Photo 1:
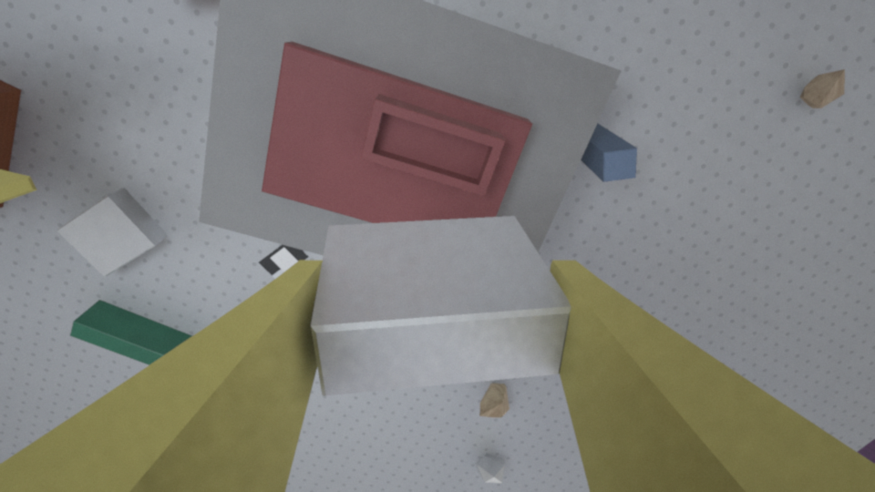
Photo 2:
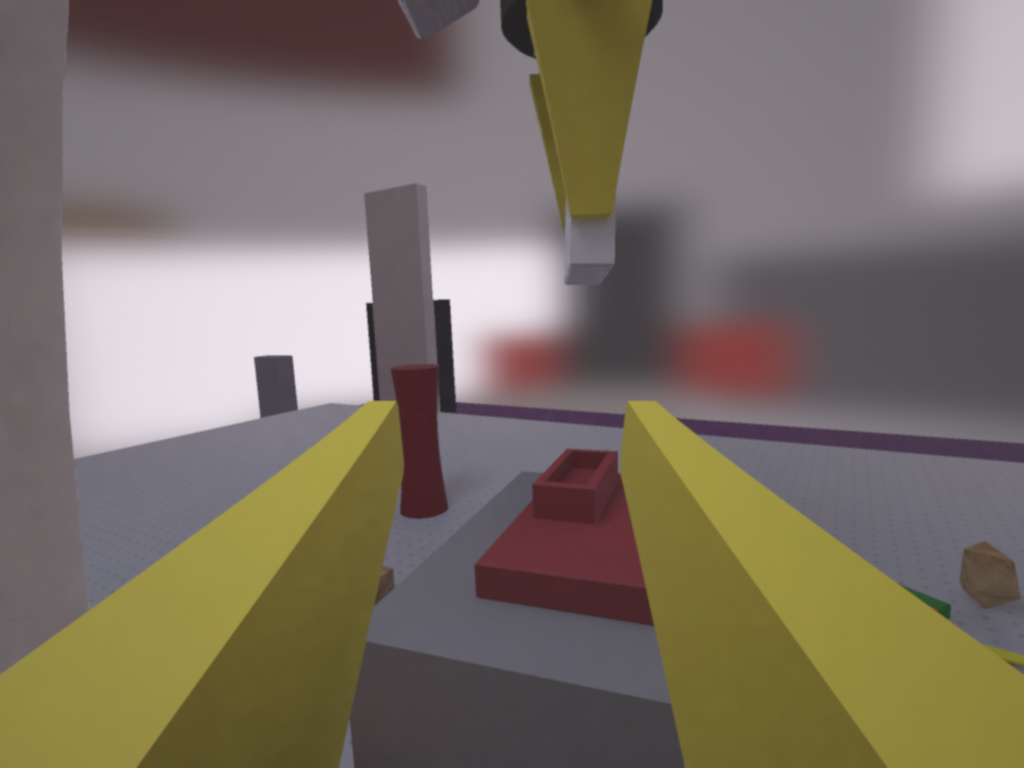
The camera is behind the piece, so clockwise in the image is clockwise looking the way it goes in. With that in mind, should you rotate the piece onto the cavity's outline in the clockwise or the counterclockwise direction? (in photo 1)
Rotate it in the clockwise direction.

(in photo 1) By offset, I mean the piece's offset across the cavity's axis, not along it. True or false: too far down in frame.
True

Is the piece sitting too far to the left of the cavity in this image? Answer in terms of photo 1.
Yes

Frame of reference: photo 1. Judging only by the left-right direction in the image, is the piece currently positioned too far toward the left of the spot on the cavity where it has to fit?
Yes

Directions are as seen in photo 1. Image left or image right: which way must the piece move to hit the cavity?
Image right

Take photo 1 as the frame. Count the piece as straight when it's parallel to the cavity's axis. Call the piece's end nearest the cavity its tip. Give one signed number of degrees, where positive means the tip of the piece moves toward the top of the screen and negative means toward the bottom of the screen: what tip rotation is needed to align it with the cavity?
-3

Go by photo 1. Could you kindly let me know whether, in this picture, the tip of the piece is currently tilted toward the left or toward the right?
The tip is tilted toward the left.

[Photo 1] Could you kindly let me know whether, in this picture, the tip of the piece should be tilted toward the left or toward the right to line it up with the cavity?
The tip should be tilted toward the right.

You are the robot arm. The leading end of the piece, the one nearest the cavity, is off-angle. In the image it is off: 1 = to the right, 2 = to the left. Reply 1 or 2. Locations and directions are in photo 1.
2
